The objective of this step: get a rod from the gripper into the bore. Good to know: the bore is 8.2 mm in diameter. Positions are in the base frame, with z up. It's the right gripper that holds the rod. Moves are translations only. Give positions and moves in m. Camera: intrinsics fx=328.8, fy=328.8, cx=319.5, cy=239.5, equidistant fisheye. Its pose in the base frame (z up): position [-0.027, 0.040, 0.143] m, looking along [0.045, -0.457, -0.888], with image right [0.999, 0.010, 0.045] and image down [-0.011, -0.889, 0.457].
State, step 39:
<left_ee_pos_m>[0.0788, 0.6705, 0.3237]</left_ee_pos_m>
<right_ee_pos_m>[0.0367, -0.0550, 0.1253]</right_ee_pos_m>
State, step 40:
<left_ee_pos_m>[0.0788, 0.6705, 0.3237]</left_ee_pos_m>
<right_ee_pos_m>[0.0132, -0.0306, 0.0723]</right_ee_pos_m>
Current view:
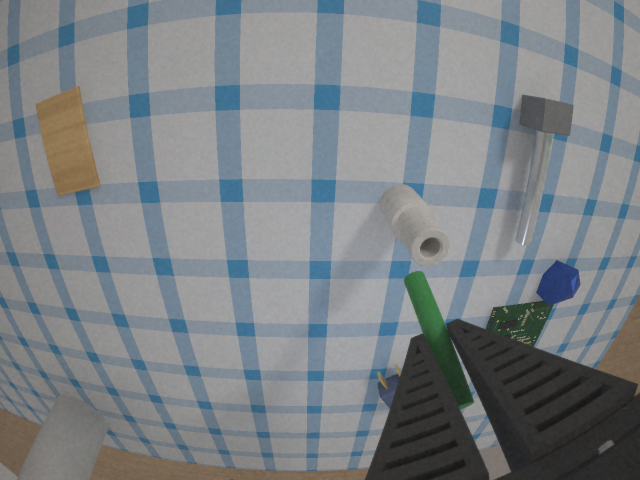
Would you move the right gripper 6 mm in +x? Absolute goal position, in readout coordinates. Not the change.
[0.0192, -0.0306, 0.0723]
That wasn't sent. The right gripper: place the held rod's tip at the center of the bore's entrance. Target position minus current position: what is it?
[0.0062, 0.0098, -0.0039]
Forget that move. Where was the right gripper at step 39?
[0.0367, -0.0550, 0.1253]
